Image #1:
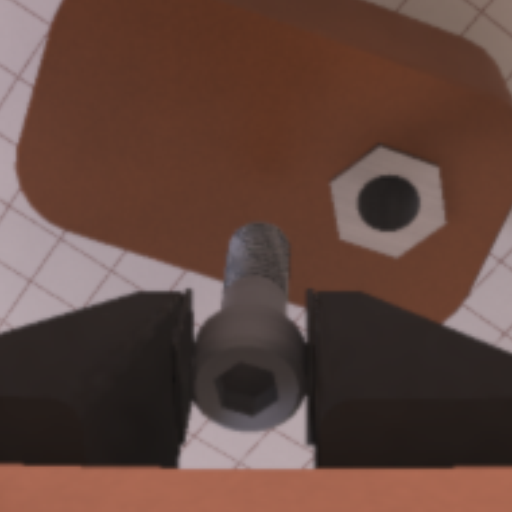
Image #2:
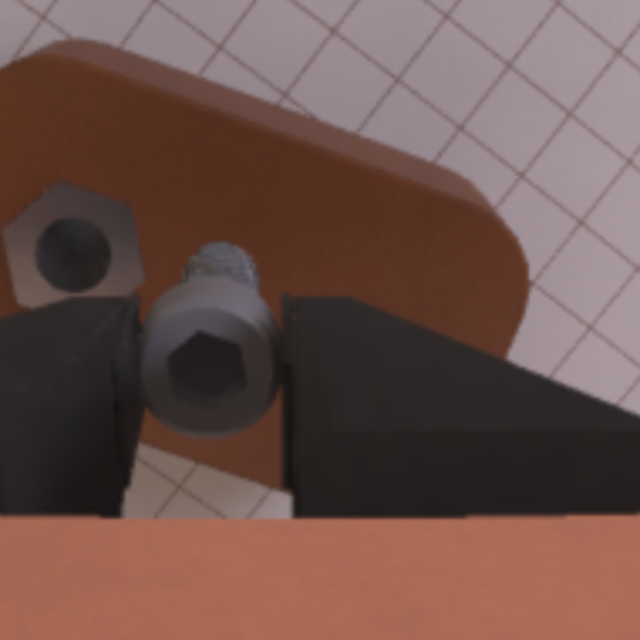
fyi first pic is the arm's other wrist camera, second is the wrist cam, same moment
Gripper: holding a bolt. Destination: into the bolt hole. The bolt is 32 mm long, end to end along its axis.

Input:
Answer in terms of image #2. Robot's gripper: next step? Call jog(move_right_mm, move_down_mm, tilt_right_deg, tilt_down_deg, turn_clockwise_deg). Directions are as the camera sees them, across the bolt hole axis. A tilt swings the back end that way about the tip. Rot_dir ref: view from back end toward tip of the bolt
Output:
jog(-17.2, 0.3, 0, 0, 0)
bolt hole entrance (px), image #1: [388, 203]
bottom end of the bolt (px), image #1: [259, 247]
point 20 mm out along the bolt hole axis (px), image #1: [398, 274]
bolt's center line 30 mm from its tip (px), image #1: [247, 381]
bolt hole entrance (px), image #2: [72, 255]
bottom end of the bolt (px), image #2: [220, 279]
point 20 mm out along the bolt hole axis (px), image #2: [44, 300]
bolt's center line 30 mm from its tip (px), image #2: [207, 366]
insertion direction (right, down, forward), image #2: [-0.01, -0.26, 0.97]
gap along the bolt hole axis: 12.6 mm
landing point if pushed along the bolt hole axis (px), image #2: [225, 252]
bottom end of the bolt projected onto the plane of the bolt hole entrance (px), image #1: [263, 205]
